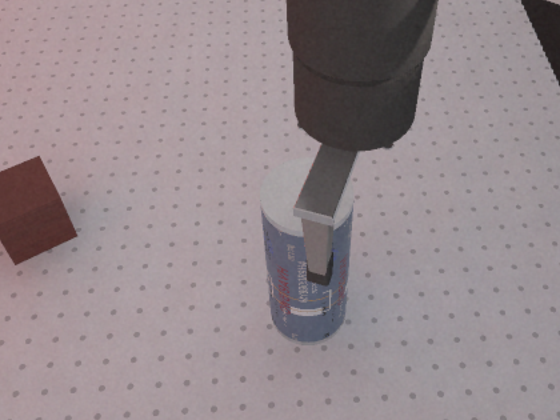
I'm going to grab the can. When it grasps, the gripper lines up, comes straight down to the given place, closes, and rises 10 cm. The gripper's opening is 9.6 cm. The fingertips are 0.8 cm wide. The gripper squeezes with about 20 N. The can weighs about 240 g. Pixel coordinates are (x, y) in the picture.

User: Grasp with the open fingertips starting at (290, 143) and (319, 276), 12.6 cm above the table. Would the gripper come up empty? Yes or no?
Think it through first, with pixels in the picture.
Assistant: Way in: clear.
The fingers overlap it by 0.8 cm from their tips.
Width at the pads: 5.2 cm
Once gripped, the pads press on it head-on.
Weight: about 240 g
Center of mass: (307, 258), 0.2 cm horizontally from the middle of where it's gripped
The pads can hold that.
Answer: No
